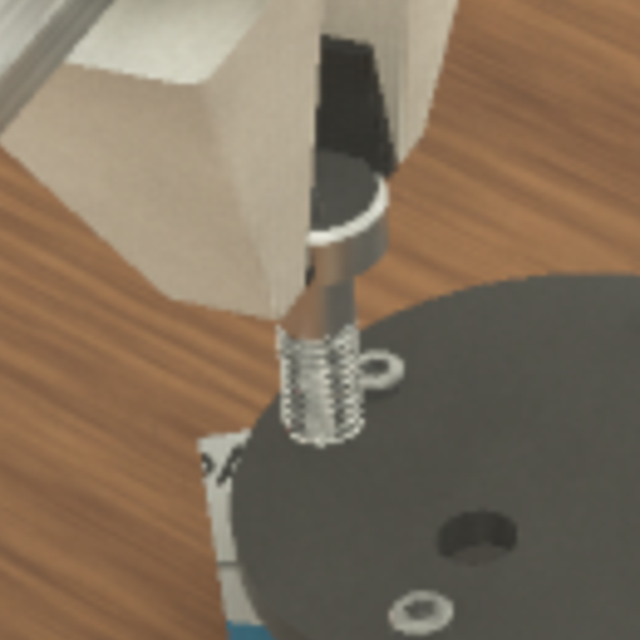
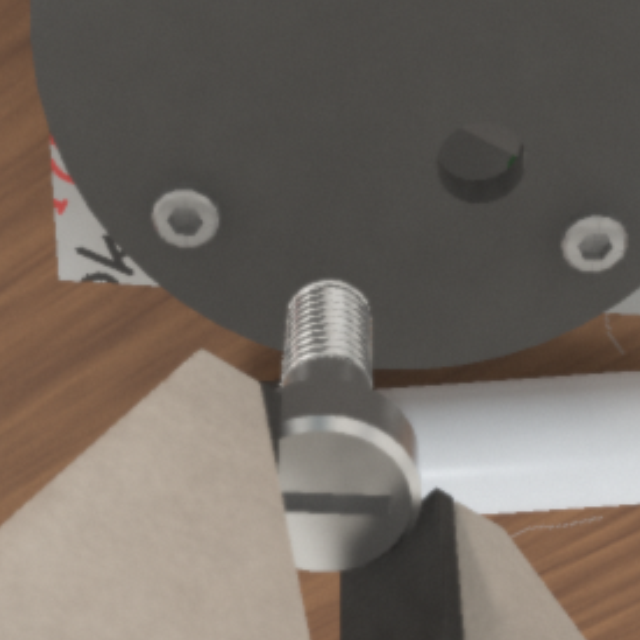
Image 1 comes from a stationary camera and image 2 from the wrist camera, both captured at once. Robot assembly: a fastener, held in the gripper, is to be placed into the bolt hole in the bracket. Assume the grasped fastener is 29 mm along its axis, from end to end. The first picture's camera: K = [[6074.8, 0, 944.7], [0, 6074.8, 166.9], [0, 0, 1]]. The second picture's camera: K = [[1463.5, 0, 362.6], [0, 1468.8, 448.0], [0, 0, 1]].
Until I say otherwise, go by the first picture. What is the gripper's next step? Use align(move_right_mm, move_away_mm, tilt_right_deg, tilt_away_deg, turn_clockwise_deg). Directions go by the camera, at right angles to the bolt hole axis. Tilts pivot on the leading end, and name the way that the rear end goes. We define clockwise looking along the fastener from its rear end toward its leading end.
align(13.3, -12.6, -3, -1, 0)
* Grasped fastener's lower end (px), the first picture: [323, 423]
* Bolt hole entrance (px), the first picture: [476, 537]
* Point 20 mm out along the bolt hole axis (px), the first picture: [456, 379]
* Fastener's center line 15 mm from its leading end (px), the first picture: [315, 303]
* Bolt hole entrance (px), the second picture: [481, 163]
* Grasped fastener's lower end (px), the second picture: [329, 315]
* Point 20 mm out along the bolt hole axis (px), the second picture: [498, 282]
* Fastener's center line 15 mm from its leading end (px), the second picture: [326, 405]
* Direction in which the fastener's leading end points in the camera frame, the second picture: [0.00, -0.58, 0.82]
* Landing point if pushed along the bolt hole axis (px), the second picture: [330, 275]
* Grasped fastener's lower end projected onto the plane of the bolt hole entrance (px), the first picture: [331, 476]
